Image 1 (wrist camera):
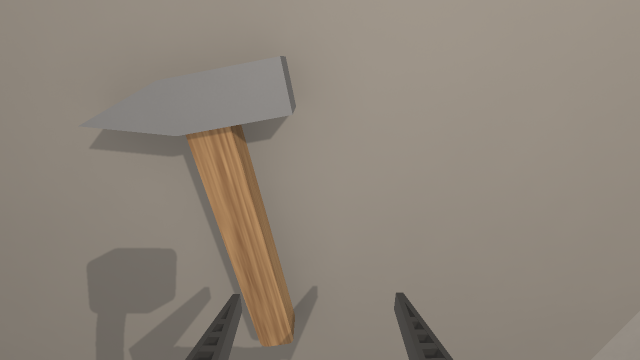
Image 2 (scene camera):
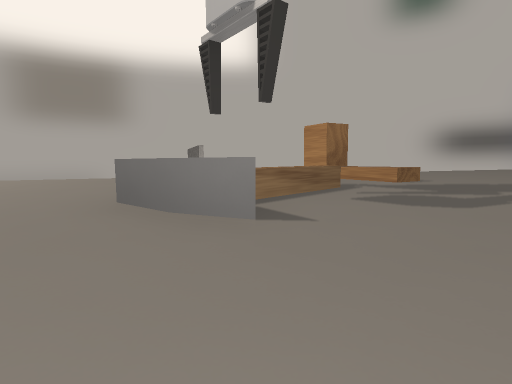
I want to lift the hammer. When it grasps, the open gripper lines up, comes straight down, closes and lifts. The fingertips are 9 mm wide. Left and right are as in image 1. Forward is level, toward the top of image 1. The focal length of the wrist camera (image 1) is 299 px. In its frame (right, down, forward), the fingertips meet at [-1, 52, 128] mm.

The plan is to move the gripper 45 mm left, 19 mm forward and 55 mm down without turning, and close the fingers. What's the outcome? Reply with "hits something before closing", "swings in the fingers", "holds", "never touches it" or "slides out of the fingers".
swings in the fingers
